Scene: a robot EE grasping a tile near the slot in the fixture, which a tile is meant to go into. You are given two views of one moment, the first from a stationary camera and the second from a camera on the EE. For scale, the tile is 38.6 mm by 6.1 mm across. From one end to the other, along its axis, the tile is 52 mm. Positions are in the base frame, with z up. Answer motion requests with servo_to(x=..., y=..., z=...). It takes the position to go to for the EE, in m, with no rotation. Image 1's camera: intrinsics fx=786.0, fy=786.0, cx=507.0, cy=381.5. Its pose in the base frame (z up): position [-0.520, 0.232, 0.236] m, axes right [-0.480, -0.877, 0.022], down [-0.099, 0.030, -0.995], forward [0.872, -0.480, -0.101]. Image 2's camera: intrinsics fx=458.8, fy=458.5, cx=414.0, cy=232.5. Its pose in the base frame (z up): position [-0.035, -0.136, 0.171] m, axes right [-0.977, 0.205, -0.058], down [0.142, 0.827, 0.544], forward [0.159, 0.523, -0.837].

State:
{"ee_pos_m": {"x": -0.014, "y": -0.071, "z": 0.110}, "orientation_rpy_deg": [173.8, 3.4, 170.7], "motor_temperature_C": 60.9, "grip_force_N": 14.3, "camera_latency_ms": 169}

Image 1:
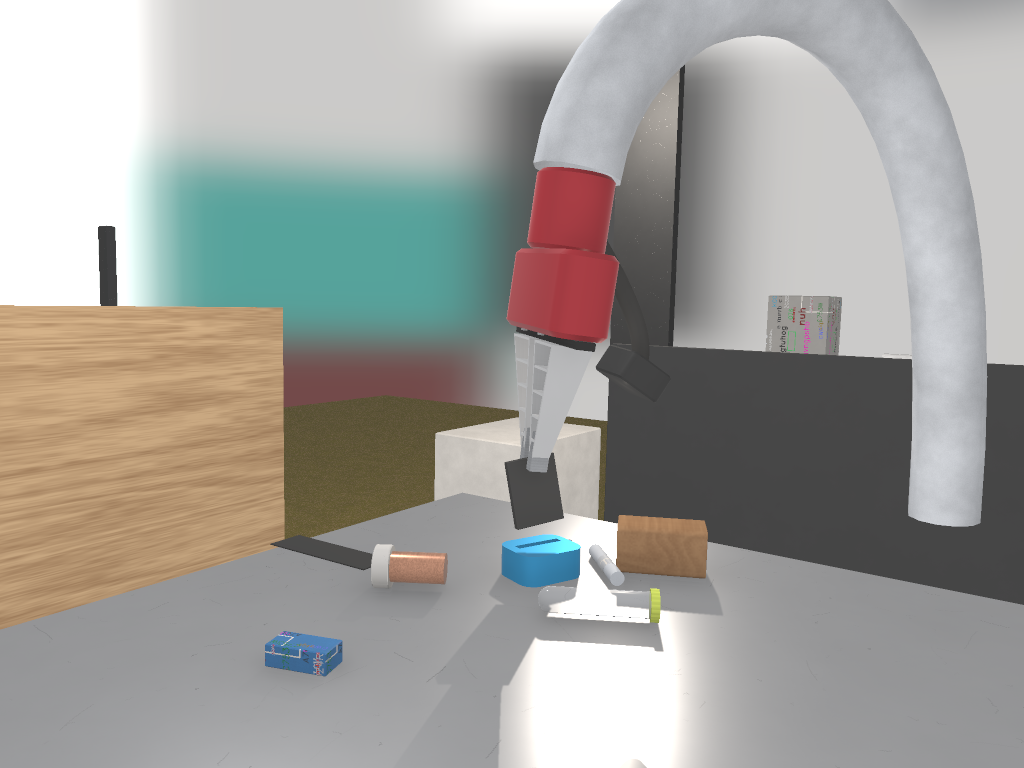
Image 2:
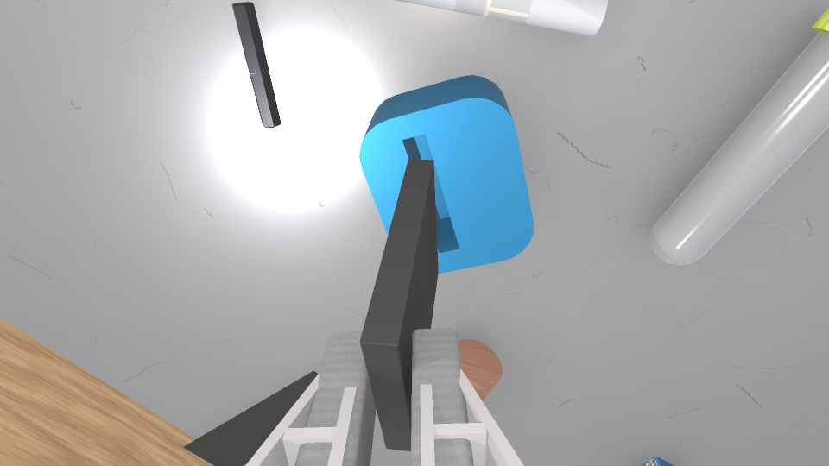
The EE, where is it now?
{"x": -0.014, "y": -0.071, "z": 0.110}
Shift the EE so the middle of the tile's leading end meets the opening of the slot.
servo_to(x=-0.015, y=-0.069, z=0.095)
